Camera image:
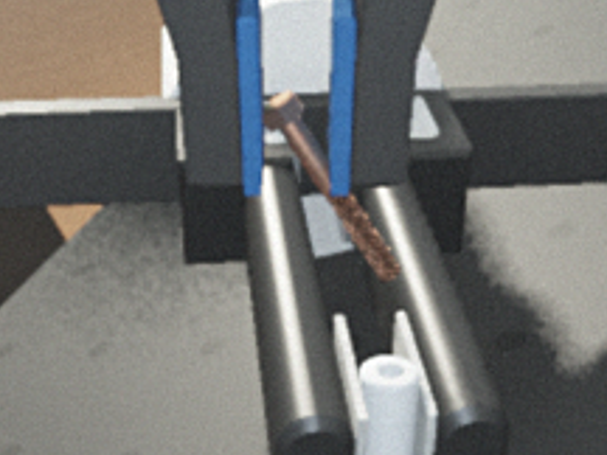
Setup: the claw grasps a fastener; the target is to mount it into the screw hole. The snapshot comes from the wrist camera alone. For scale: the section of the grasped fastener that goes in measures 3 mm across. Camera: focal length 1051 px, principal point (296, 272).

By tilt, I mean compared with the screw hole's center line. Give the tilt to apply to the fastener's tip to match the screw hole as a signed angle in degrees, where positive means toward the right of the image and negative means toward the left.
-33.3°
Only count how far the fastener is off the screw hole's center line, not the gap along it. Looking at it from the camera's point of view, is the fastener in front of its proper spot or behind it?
behind
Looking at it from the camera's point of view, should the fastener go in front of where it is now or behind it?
front
